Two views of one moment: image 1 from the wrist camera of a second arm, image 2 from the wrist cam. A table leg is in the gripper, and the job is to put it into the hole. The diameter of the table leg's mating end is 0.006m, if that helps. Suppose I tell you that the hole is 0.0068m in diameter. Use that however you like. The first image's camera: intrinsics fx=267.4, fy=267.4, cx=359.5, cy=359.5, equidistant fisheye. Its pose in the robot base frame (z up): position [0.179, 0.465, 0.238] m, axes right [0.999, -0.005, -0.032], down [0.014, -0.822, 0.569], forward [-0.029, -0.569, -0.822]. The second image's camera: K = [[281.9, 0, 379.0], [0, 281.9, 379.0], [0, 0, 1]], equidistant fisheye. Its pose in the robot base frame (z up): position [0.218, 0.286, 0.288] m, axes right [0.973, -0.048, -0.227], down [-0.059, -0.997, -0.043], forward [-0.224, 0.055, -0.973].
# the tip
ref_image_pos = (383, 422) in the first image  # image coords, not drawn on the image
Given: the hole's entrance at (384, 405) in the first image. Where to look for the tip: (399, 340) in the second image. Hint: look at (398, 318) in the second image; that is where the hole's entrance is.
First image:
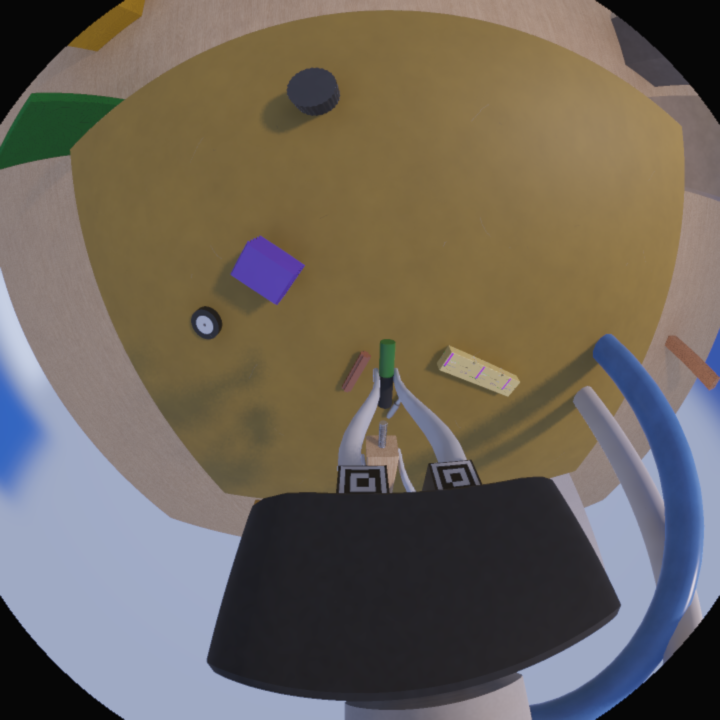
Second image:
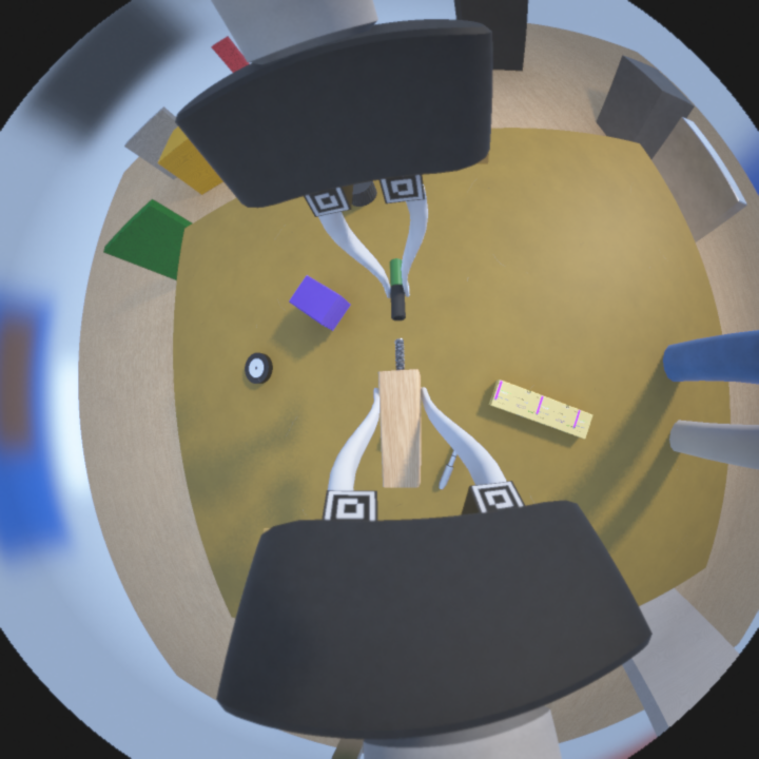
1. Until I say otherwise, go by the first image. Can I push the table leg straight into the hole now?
Yes. It's lined up and straight, so push it straight in.
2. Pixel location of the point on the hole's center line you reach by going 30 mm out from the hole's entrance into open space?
(382, 437)
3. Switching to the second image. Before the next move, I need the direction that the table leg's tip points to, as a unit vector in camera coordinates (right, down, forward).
[-0.01, -0.98, 0.21]
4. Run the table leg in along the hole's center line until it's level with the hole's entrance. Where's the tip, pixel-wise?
(398, 318)
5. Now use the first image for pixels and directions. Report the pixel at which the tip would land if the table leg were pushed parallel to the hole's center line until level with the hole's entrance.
(384, 405)
